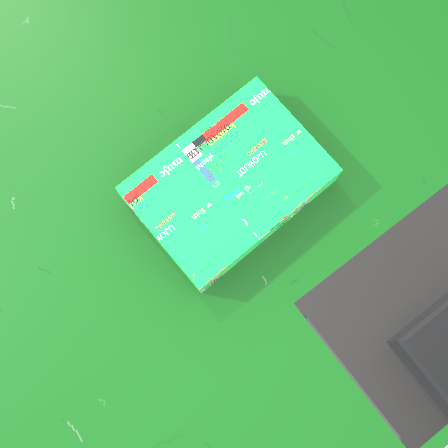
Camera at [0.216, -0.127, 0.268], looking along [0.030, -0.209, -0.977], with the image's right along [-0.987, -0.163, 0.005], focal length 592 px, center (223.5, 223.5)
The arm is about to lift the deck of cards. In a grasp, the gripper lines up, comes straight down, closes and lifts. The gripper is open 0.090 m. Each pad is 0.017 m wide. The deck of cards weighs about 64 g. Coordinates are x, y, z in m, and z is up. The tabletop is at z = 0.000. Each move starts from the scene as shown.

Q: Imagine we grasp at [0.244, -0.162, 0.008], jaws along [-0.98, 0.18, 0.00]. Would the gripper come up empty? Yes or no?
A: Yes

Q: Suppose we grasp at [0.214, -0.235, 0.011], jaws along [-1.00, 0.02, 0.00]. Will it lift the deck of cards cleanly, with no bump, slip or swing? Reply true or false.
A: false

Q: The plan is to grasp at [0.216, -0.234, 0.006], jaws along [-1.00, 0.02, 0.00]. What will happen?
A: It slips out as the fingers close.

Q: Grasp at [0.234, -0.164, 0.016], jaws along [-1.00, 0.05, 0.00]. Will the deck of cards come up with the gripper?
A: No.

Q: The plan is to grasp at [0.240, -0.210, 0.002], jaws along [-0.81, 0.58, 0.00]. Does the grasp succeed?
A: No.

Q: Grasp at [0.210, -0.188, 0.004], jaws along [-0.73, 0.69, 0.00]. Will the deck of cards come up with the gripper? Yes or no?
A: No

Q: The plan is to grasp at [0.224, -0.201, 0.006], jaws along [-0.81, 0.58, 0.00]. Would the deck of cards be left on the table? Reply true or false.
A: false

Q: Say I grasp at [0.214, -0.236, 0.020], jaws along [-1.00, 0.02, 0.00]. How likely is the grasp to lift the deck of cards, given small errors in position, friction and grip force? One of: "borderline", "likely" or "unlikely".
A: unlikely

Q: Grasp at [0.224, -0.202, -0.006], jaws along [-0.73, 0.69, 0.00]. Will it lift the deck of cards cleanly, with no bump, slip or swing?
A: No.

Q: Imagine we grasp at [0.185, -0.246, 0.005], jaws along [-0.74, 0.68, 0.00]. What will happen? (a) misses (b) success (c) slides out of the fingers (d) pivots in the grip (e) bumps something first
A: a
